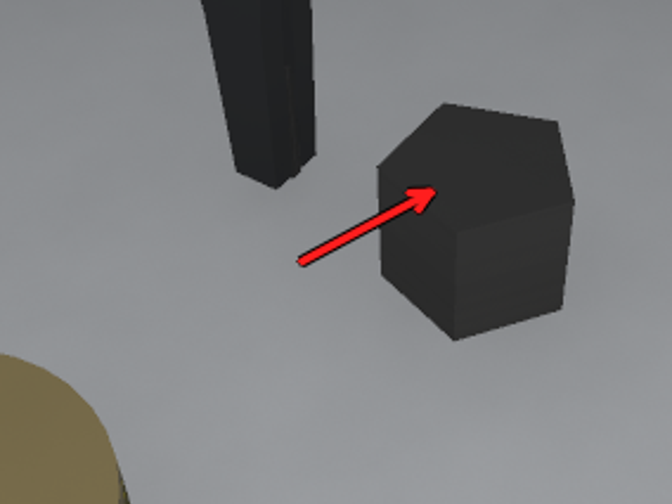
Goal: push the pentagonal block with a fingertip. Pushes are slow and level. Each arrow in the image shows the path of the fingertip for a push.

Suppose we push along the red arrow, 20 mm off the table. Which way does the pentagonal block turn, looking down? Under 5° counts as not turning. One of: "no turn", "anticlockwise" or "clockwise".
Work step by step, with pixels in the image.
The push goes from [301, 261] to [430, 192].
In the image, it goes mostly right.
The center of mass is at [479, 219]. Projected to the push's height, it's at [479, 214].
The push's line passes above the center of mass.
Pushing right, above the center of mass, turns it clockwise.
Answer: clockwise
